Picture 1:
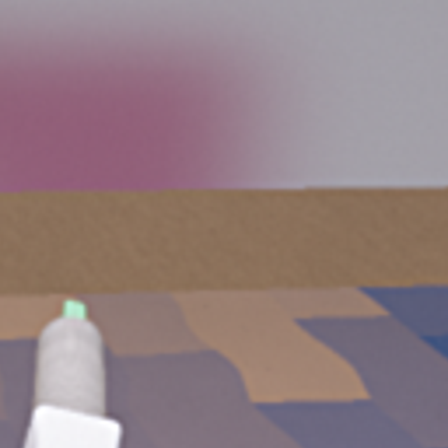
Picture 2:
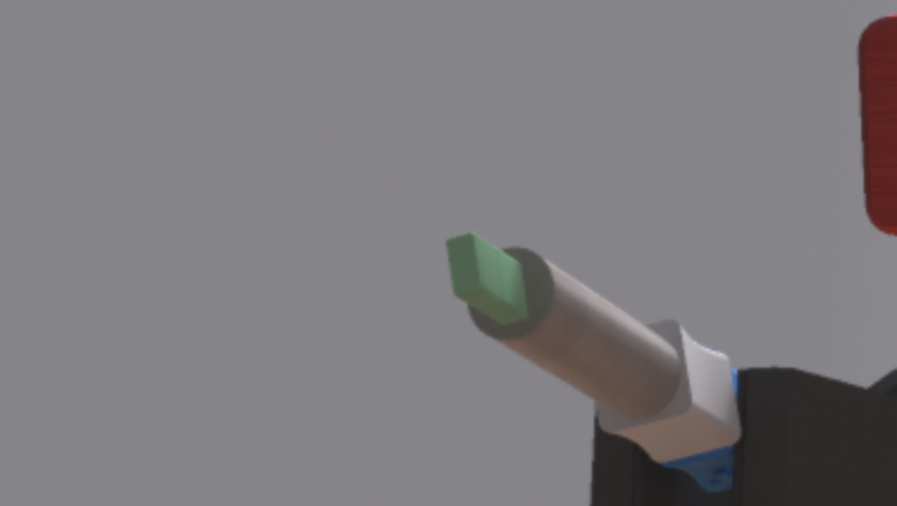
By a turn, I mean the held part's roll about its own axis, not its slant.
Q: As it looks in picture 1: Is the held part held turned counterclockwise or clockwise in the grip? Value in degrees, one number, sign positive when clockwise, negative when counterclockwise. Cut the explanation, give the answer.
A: 13
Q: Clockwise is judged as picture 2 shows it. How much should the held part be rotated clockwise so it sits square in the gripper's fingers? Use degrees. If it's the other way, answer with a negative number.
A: 13
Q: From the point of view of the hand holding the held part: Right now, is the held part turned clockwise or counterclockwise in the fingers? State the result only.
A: Clockwise
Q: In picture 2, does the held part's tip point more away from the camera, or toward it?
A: Toward
